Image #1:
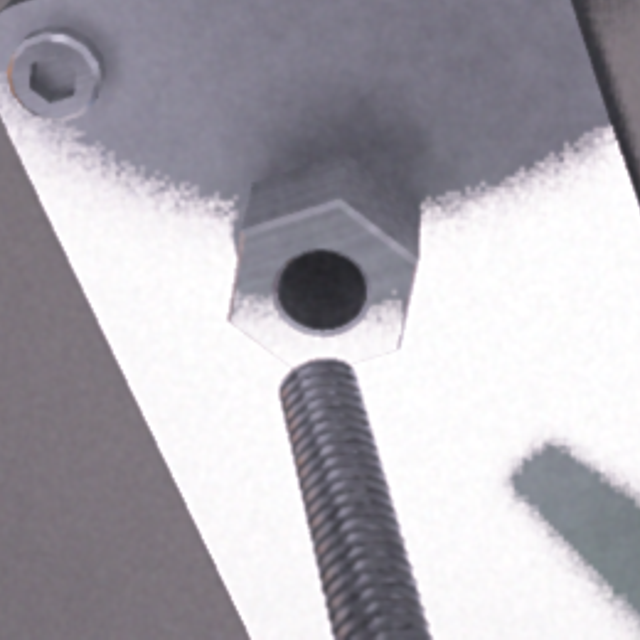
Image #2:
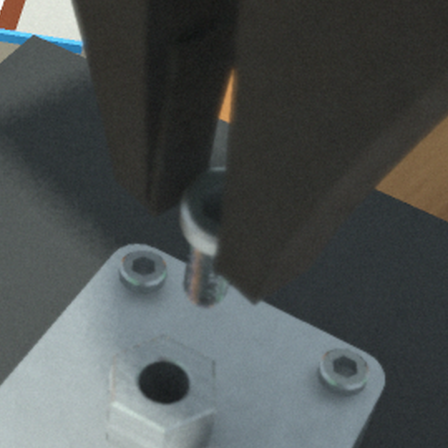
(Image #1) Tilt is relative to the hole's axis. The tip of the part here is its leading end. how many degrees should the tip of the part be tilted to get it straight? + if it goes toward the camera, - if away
-16°
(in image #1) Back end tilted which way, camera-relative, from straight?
Away from the camera.
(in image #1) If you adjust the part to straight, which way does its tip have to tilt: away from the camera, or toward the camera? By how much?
Away from the camera, 16 degrees
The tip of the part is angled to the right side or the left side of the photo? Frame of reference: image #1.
It is angled to the left side.
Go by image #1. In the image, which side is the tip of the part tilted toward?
Left
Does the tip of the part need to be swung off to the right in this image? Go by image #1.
Yes.
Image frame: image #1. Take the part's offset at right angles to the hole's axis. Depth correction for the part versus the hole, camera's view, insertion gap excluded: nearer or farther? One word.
farther
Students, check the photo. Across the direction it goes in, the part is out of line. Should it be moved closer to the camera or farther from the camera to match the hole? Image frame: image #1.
Farther
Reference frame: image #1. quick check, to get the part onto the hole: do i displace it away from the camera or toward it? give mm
away from the camera, 3.2 mm
